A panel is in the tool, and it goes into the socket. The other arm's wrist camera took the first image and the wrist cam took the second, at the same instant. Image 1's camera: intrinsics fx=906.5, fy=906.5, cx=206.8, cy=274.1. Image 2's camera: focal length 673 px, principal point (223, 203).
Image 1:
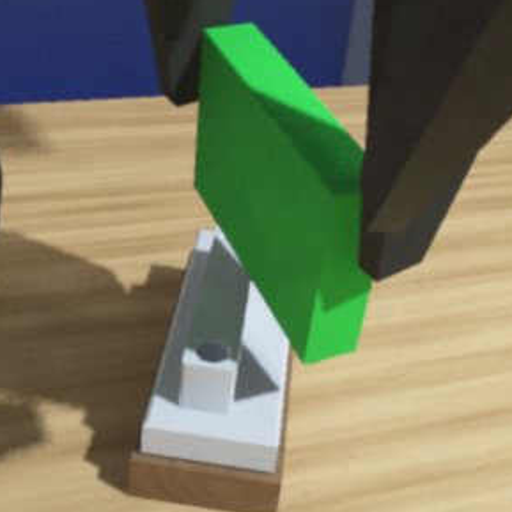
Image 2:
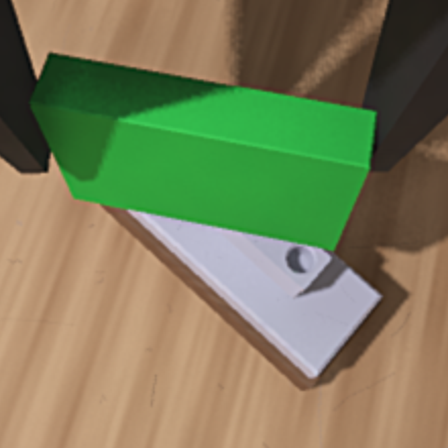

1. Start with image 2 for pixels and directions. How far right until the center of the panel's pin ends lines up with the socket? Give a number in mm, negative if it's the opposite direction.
+4.1
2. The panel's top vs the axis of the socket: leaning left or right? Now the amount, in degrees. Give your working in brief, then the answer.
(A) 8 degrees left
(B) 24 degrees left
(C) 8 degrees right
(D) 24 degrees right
Leading end at (207, 213)
30 mm back along its center line: (204, 153)
If it were straight, that would be at (221, 167)
The difference has a component of 20.0 px left
At about 4.98 px/mm, that's 20.0 / 4.98 = 4.0 mm
Its top leans asin(4.0 / 30) = 8° that way, so its leading end points right
Answer: A
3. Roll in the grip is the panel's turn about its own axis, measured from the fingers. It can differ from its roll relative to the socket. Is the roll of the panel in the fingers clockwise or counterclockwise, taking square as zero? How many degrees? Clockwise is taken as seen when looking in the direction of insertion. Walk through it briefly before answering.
Across its leading end, its midline runs from (103, 192) to (314, 234)
Square in the fingers, that would run from (99, 213) to (315, 212)
So it's rolled about 13° clockwise
Answer: clockwise, 13 degrees
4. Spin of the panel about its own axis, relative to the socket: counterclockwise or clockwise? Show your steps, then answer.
Across its leading end, its midline runs from (103, 192) to (314, 234)
Matched to the socket, that would run from (130, 150) to (291, 282)
So it's rolled about 29° counterclockwise
Answer: counterclockwise
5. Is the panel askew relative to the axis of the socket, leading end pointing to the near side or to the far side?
near side
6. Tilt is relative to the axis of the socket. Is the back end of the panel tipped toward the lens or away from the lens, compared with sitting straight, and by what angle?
Away from the lens, 4°
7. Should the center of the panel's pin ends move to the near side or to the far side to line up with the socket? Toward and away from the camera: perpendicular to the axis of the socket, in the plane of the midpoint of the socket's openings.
far side
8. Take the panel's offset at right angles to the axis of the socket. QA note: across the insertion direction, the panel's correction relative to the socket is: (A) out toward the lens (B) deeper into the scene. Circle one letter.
B
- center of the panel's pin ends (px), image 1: (263, 282)
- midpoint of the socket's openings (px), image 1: (225, 288)
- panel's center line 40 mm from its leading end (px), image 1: (284, 131)
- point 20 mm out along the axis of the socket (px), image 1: (233, 212)
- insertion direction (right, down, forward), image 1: [-0.08, 0.83, 0.55]
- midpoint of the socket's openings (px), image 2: (231, 196)
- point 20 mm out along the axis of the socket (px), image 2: (242, 166)
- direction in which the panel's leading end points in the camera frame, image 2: [0.00, 0.41, 0.91]
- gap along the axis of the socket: 3.5 mm
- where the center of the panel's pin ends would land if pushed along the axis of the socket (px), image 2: (206, 217)
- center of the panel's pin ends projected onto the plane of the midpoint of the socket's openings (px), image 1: (261, 295)
